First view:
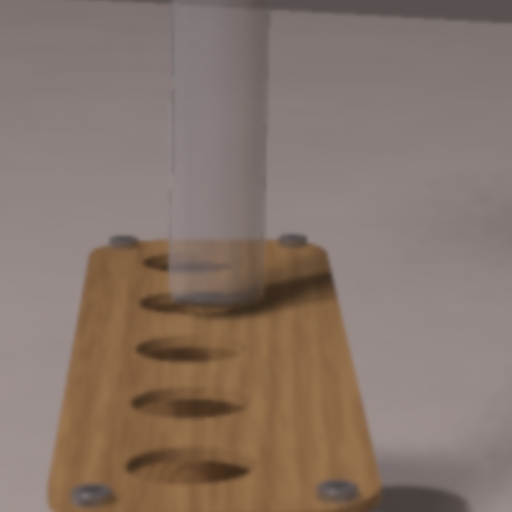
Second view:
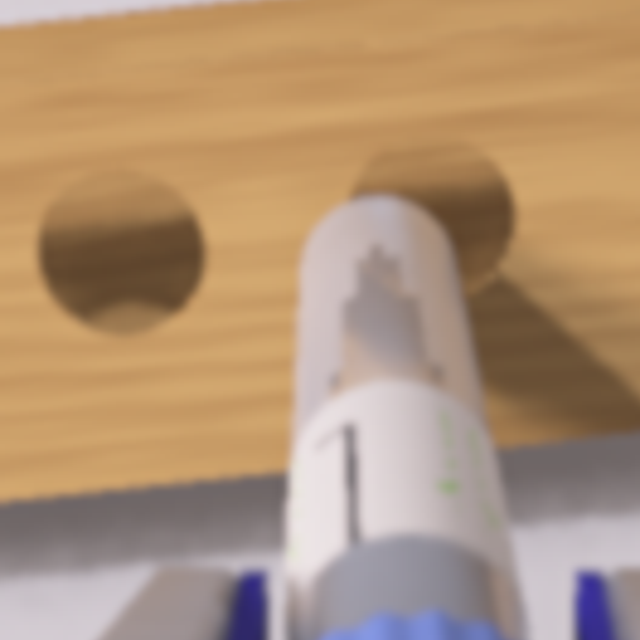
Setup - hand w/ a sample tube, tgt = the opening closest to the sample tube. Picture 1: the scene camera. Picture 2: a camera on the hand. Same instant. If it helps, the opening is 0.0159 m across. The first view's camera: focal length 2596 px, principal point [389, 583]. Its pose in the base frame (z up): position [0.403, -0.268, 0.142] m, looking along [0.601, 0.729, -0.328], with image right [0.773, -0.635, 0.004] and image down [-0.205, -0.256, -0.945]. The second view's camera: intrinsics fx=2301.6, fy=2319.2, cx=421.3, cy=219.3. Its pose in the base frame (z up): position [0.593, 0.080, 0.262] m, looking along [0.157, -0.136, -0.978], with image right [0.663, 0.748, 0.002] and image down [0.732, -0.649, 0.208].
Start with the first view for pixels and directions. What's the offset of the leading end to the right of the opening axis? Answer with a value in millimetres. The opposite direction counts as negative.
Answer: 3.7

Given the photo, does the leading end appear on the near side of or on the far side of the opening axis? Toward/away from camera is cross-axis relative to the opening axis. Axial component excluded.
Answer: Near side

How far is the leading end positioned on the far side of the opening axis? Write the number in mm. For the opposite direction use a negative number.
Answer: -5.4

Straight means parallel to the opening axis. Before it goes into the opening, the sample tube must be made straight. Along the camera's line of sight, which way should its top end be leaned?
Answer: Toward the camera

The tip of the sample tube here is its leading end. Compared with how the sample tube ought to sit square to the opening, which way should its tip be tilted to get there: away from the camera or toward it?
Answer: Away from the camera
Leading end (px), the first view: [215, 300]
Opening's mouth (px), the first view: [191, 302]
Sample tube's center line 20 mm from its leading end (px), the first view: [218, 167]
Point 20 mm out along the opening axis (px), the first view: [188, 171]
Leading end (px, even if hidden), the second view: [377, 269]
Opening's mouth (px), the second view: [431, 220]
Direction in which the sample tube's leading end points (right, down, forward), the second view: [-0.04, -0.24, 0.97]
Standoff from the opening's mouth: 1.5 mm
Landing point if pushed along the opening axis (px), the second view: [378, 265]
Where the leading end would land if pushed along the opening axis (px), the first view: [215, 310]
